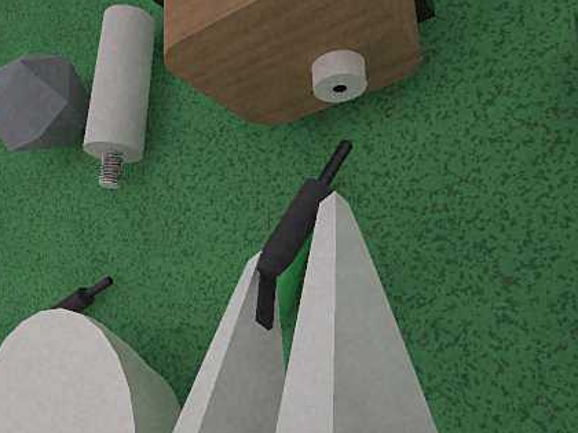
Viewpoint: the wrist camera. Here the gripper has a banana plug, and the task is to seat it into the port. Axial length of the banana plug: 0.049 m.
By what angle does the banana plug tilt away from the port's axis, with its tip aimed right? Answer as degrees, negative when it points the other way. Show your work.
Tip at [347, 142]
30 mm back along its center line: [299, 220]
If it were straight, that would be at [355, 236]
The difference has a component of 54.4 px left
At about 3.44 px/mm, that's 54.4 / 3.44 = 15.8 mm
Its back end leans asin(15.8 / 30) = 32° that way, so its tip points right
Final answer: 32
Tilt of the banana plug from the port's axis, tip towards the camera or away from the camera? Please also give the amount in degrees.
Away, 11 degrees
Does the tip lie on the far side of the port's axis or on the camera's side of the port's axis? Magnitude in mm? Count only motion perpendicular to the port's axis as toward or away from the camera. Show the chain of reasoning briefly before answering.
Tip at [347, 142], port at [339, 88]
Gap along the axis ≈ 17.4 mm
Pushed straight in, it lands at [343, 92]
Its miss has a component of 4.0 px away from the camera
Scale that way ≈ 1.68 px/mm
Offset = 4.0 / 1.68 = 2.4 mm
Final answer: Far side, 2.4 mm
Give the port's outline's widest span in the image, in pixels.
14 px
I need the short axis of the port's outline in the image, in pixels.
7 px
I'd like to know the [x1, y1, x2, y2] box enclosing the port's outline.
[332, 84, 346, 92]
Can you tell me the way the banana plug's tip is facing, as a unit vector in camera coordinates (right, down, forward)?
[0.52, -0.82, 0.26]
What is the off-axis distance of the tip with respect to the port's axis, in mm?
2.6 mm
